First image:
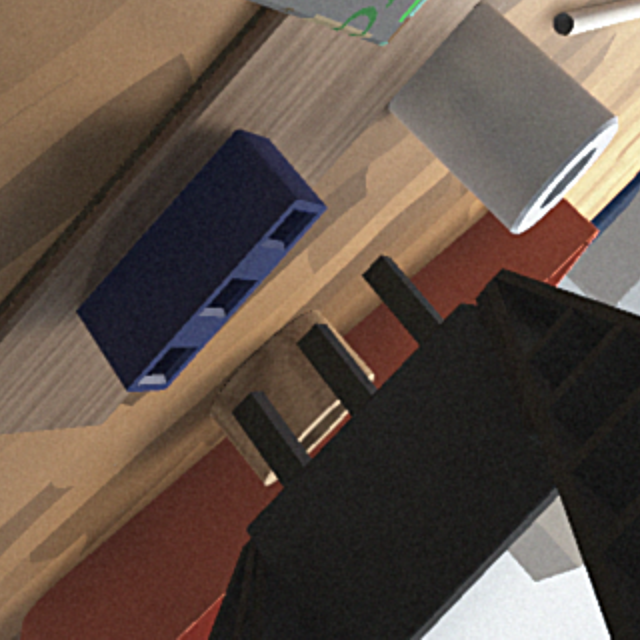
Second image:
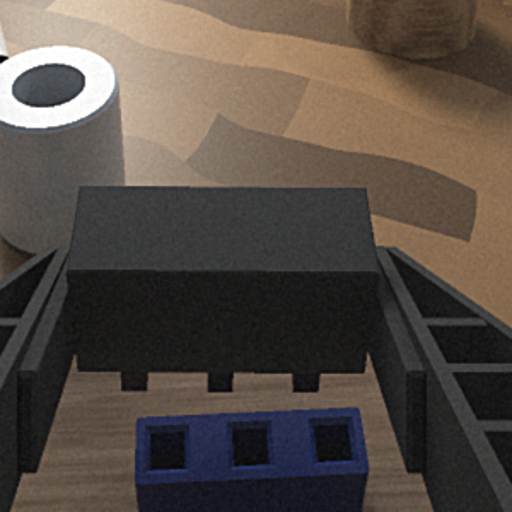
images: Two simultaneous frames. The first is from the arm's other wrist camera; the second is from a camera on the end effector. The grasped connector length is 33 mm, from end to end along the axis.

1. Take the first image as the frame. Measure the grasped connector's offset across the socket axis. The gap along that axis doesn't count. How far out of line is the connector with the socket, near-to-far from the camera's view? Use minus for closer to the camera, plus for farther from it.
+2.5 mm
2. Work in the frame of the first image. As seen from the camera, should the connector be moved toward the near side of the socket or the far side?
near
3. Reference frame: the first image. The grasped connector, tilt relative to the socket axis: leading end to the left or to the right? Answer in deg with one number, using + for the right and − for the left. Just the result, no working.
0
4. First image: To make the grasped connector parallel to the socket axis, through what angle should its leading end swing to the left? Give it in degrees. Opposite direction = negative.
0
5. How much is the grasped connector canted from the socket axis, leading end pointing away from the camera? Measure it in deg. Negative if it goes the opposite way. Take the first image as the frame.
-2
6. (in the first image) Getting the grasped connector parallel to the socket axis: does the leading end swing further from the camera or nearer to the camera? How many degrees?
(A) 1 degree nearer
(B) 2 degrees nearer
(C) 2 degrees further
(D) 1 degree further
C
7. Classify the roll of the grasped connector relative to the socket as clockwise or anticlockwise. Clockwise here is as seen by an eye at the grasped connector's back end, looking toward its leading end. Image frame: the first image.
clockwise
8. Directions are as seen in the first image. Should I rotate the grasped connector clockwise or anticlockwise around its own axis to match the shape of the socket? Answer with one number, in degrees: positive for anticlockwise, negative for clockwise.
3
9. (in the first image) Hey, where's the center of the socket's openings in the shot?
(229, 297)
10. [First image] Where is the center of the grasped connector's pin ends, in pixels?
(311, 333)
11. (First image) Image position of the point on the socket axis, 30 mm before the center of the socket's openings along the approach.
(375, 495)
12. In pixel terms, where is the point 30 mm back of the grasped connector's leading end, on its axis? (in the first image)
(471, 540)
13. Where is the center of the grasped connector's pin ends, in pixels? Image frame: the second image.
(220, 379)
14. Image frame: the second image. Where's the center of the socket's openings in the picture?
(250, 444)
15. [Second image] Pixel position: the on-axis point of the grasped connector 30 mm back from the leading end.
(222, 242)
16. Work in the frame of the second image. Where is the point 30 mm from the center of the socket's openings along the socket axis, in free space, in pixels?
(254, 327)
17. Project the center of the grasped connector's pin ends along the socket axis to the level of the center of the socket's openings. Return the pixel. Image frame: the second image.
(220, 415)
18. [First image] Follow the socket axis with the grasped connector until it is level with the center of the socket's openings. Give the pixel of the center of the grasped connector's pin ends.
(266, 275)
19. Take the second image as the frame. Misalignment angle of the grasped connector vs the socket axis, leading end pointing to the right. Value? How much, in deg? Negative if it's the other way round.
-1
